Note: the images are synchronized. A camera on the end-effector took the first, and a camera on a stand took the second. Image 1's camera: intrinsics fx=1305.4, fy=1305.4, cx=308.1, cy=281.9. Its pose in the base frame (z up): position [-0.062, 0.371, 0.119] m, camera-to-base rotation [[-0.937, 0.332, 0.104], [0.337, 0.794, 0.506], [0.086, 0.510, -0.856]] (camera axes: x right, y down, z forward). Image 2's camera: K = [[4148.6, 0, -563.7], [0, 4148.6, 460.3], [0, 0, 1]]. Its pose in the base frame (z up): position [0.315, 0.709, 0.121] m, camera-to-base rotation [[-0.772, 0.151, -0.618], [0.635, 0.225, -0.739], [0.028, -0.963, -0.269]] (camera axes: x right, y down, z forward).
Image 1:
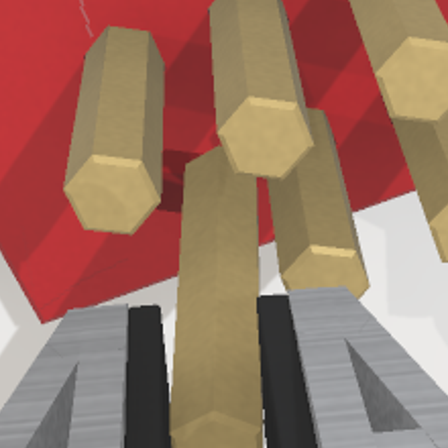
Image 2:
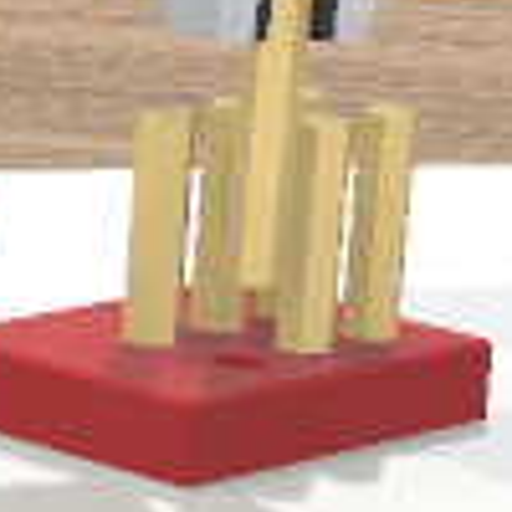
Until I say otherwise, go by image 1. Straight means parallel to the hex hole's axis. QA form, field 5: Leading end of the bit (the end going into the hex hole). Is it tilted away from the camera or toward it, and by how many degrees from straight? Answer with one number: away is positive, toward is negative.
-5°
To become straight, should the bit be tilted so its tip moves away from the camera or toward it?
It should be tilted so its tip moves away from the camera.
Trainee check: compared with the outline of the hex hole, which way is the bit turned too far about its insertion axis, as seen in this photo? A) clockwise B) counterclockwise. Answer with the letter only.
A
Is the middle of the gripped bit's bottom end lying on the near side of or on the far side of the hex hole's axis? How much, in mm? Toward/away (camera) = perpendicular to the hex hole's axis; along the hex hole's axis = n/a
Near side, 4.3 mm
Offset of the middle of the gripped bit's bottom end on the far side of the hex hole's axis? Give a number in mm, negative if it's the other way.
-4.3
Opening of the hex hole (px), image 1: (180, 182)
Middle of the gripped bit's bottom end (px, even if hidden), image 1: (221, 177)
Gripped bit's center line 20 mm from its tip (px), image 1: (219, 318)
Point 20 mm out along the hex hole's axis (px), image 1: (181, 293)
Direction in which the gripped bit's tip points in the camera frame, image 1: [-0.04, -0.59, 0.81]
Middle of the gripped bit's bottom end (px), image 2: (252, 281)
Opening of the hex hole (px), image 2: (236, 361)
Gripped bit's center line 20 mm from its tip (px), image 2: (268, 110)
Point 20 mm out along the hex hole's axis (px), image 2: (251, 186)
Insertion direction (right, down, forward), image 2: [-0.03, 0.96, 0.27]
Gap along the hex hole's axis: 8.0 mm
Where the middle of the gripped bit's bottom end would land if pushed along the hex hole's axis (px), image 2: (246, 350)
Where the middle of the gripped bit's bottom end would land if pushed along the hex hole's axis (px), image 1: (219, 139)
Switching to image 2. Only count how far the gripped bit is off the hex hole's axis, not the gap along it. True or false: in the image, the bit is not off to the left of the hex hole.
True
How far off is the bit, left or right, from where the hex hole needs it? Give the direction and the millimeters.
1.0 mm right
